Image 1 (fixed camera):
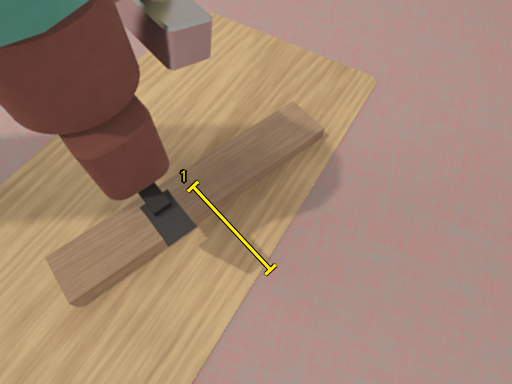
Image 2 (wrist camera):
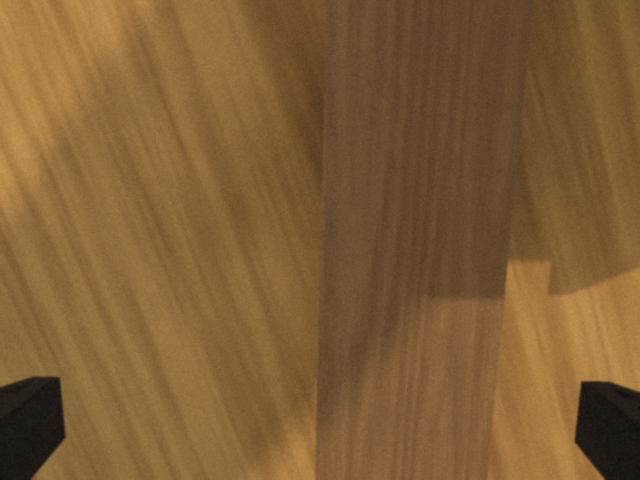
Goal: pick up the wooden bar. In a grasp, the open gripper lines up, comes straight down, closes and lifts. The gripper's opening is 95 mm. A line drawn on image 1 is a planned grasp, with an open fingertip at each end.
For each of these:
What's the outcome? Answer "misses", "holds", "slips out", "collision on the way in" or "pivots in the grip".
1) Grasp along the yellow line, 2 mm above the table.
collision on the way in
